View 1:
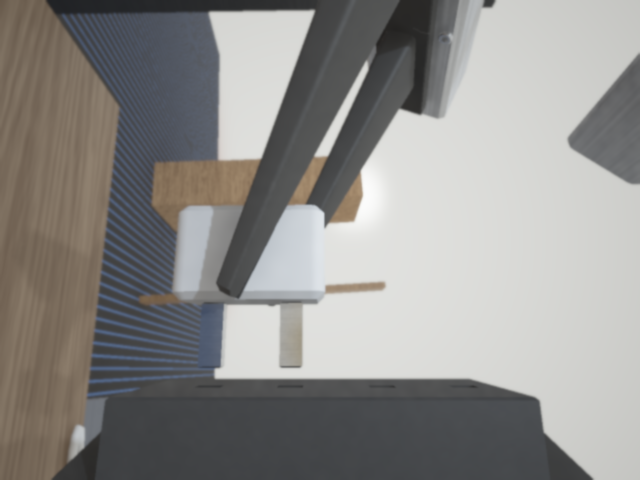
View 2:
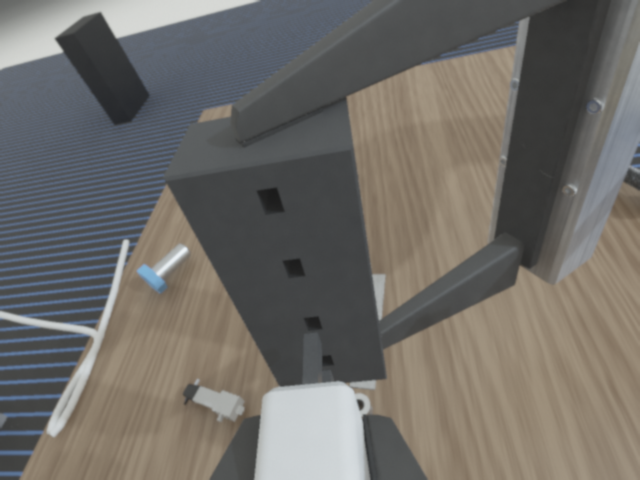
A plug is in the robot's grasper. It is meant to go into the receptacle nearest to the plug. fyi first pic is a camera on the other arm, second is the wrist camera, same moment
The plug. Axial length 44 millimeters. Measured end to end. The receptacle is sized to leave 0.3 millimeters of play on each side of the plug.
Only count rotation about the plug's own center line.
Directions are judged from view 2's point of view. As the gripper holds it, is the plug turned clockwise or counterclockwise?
Counterclockwise
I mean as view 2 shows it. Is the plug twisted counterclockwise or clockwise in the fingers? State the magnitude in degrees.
Counterclockwise, 11°
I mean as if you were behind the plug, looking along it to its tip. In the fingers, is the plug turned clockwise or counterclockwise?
Counterclockwise
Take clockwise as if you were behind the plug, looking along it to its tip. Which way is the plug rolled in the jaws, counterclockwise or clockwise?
Counterclockwise
